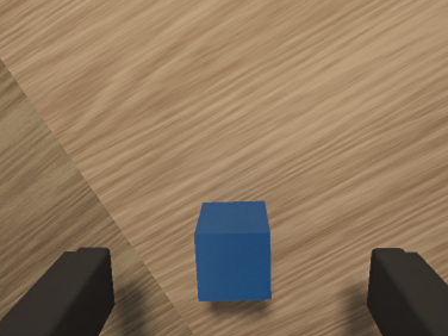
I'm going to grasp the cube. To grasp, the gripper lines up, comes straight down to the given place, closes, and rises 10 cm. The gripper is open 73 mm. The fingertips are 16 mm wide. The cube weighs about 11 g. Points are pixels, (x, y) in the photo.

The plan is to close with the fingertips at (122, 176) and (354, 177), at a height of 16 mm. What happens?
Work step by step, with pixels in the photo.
Way in: clear.
Between the pads: nothing. They close 7 mm to the side of it.
Answer: The fingers miss it, and close on air.
